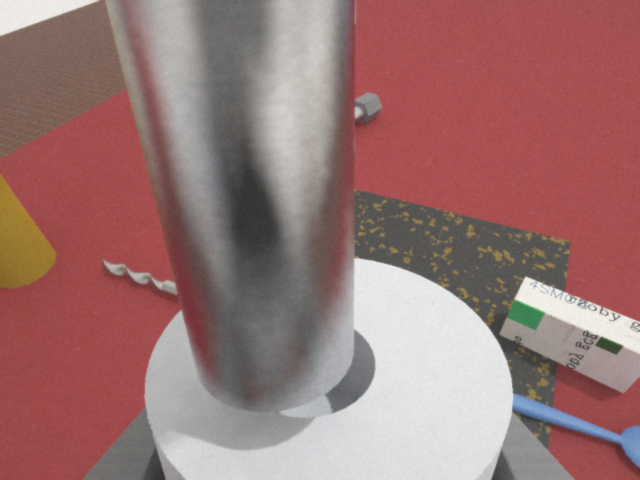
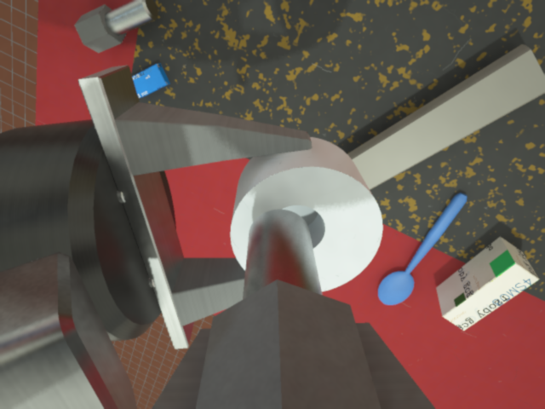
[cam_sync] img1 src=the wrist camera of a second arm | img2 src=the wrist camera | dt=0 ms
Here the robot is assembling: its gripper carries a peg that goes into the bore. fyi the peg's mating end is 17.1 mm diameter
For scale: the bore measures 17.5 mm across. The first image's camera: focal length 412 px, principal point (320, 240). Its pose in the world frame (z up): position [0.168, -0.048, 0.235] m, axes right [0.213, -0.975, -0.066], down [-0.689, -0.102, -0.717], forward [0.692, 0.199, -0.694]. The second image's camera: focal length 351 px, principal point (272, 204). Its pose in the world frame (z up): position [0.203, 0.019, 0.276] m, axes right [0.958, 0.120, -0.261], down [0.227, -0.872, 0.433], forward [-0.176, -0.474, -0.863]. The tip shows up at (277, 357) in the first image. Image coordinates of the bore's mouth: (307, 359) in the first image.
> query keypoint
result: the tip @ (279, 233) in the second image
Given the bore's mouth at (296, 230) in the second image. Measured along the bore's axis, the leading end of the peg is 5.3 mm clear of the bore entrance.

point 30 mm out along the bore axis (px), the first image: (302, 122)
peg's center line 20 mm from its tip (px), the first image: (257, 188)
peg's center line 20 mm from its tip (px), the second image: (281, 278)
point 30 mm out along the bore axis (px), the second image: (306, 303)
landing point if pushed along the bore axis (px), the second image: (278, 223)
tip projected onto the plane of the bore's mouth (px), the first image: (279, 390)
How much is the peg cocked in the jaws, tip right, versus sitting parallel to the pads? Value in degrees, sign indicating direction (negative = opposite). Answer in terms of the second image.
0.1
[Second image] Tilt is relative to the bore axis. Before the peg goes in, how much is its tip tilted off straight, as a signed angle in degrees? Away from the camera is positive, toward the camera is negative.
+2.2°
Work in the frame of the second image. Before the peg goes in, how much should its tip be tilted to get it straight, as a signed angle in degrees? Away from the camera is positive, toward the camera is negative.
-2.2°
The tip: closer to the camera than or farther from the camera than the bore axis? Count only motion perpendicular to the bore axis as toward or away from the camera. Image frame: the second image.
closer
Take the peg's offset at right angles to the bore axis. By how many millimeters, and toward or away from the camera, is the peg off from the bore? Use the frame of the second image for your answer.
3.1 mm toward the camera.
